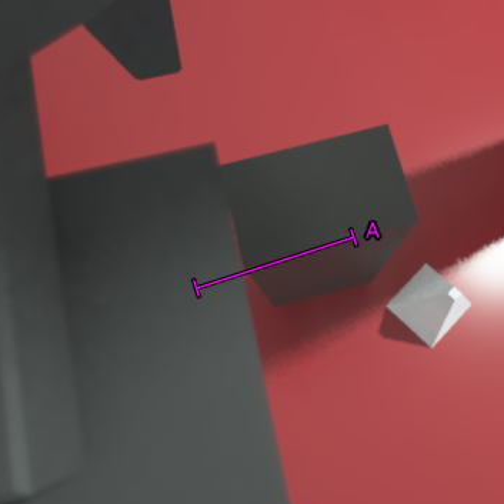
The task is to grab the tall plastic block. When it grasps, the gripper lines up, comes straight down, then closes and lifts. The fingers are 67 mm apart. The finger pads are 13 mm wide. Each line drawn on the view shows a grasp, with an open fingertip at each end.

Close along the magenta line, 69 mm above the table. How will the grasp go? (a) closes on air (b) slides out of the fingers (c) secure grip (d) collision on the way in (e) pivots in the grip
d
